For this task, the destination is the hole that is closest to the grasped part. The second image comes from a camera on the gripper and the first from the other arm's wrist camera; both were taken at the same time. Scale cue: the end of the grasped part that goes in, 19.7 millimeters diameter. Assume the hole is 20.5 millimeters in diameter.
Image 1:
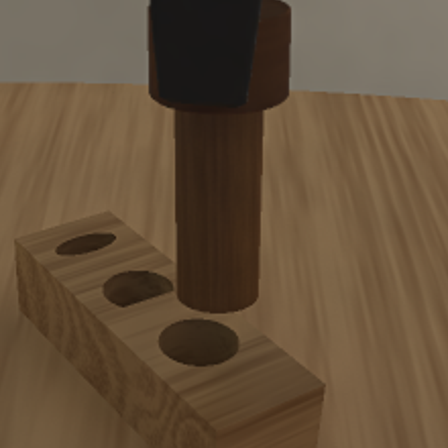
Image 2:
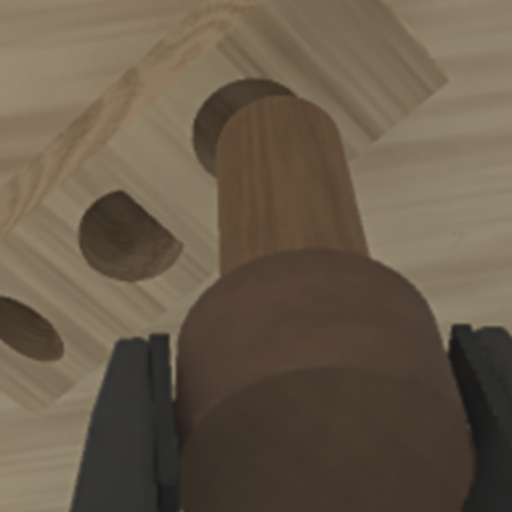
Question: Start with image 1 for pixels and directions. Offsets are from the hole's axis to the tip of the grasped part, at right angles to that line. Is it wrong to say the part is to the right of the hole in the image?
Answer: No

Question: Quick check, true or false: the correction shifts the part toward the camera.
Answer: False

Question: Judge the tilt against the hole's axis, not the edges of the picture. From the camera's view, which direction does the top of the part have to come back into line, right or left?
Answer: Right

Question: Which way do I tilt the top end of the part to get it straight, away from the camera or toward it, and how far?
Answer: Toward the camera, 4 degrees
